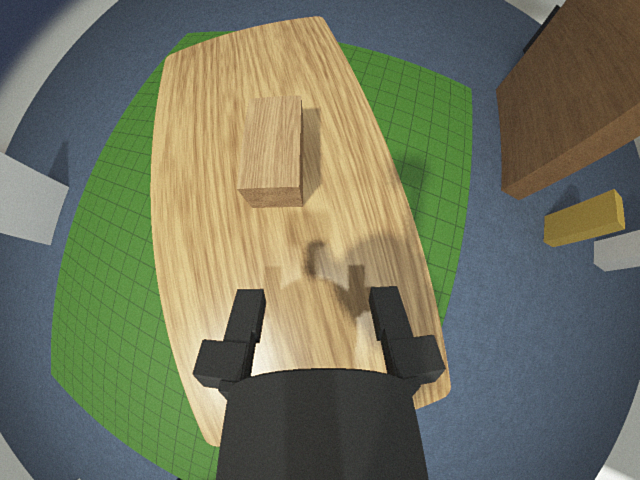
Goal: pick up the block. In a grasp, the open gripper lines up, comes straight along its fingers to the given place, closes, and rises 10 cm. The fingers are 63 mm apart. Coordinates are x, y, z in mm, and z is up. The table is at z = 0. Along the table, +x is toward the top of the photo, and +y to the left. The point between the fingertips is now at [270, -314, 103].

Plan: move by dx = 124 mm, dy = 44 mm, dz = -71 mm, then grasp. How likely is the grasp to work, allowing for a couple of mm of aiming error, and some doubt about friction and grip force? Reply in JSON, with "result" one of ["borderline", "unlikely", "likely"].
{"result": "likely"}

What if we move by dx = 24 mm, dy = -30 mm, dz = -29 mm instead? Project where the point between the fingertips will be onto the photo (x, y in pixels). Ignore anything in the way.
[359, 259]

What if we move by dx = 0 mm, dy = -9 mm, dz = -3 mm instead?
[332, 294]
